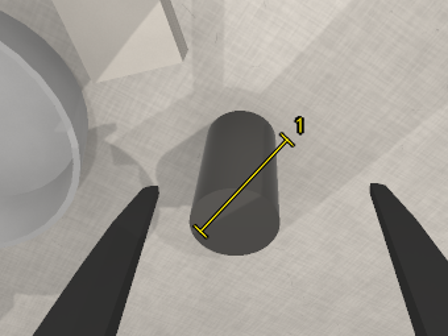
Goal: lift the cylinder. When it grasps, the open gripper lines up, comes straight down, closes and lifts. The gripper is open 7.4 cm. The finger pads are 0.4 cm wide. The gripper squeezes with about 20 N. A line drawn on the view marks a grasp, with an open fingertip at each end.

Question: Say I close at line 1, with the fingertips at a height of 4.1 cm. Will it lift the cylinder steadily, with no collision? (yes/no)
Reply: yes
